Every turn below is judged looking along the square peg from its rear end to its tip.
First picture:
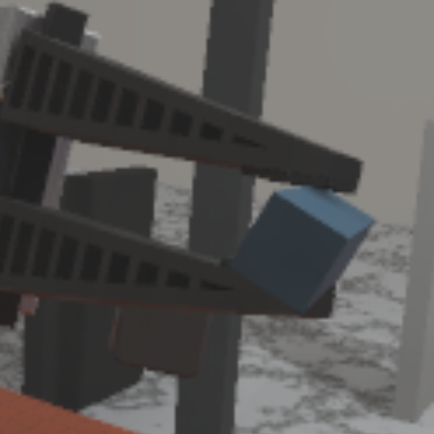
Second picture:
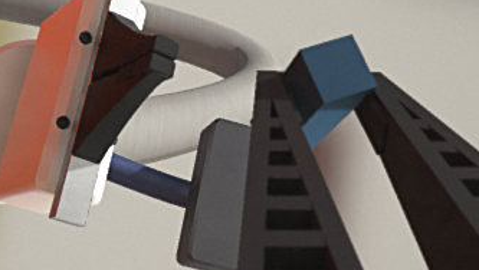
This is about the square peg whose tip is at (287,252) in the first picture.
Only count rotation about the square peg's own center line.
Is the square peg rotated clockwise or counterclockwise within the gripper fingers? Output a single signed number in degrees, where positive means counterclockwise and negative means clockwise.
20.2
